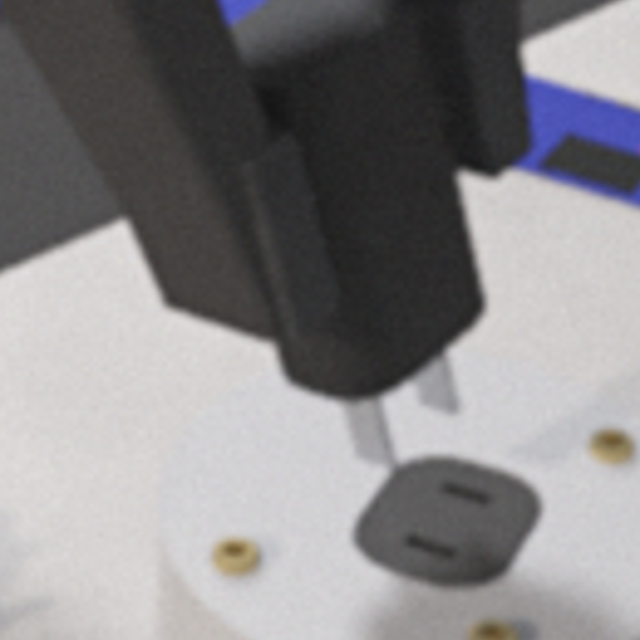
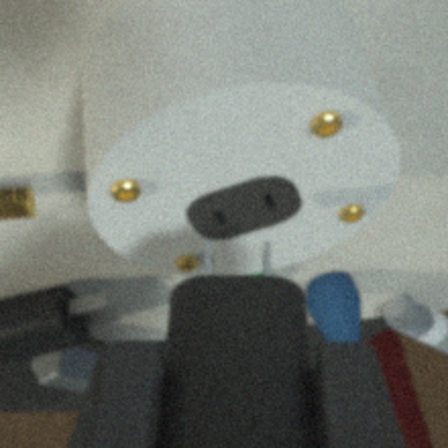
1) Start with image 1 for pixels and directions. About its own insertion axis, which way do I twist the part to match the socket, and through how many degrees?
Counterclockwise, through 19 degrees.
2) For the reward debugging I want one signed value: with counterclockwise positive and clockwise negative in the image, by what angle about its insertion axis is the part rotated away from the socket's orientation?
-19°
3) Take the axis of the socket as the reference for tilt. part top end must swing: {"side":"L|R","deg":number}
{"side":"R","deg":15}
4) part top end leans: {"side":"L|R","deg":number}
{"side":"L","deg":15}
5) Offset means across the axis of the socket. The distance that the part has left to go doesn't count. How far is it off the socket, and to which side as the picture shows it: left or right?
6 mm to the left
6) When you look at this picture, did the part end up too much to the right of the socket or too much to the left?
left
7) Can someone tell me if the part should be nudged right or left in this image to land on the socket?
It should be nudged right.
